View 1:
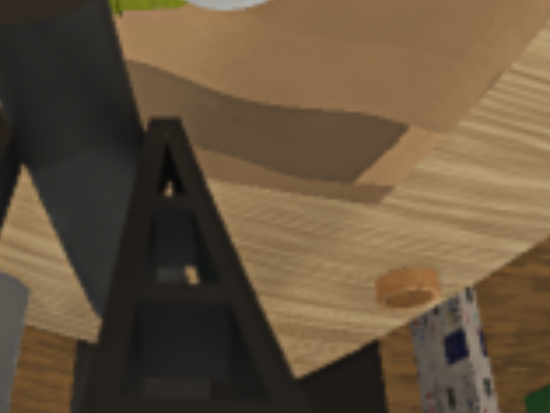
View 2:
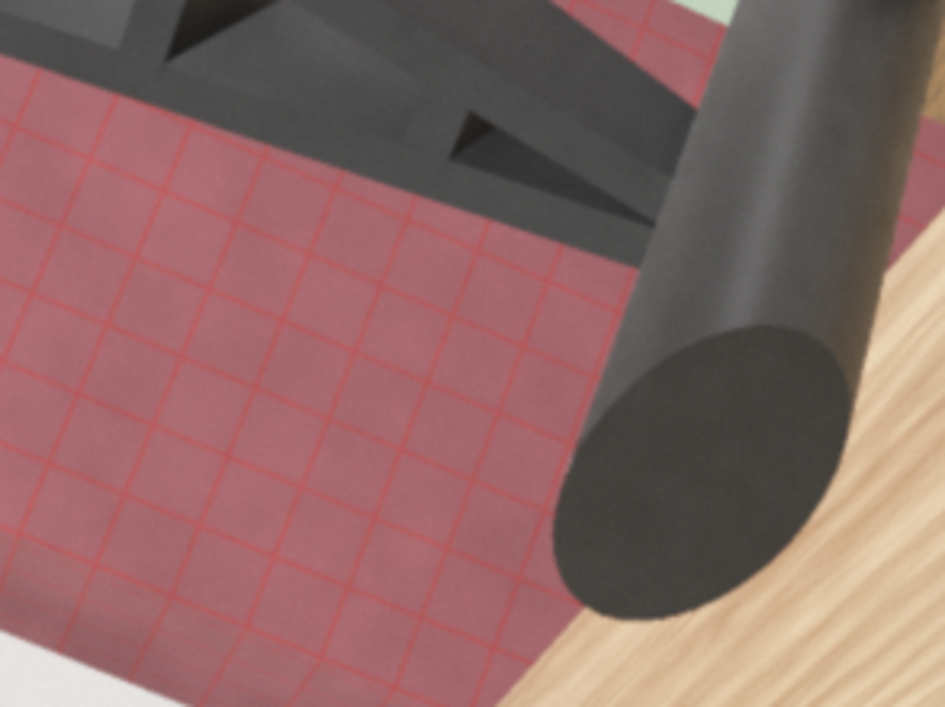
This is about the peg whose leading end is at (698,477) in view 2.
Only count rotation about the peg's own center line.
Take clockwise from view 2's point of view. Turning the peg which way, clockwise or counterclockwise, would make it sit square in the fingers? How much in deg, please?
counterclockwise, 13.4°
